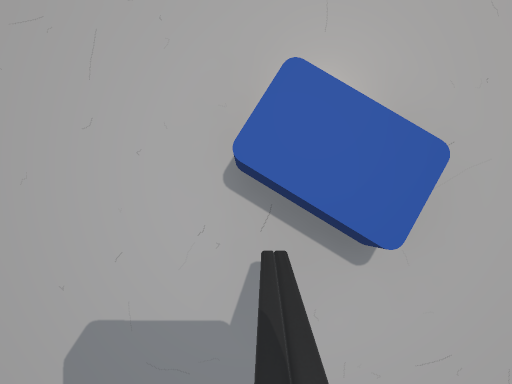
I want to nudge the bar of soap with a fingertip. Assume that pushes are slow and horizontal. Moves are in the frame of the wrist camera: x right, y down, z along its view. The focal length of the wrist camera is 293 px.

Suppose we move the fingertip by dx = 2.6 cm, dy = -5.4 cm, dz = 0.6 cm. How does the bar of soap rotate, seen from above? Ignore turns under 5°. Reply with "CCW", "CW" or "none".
CW
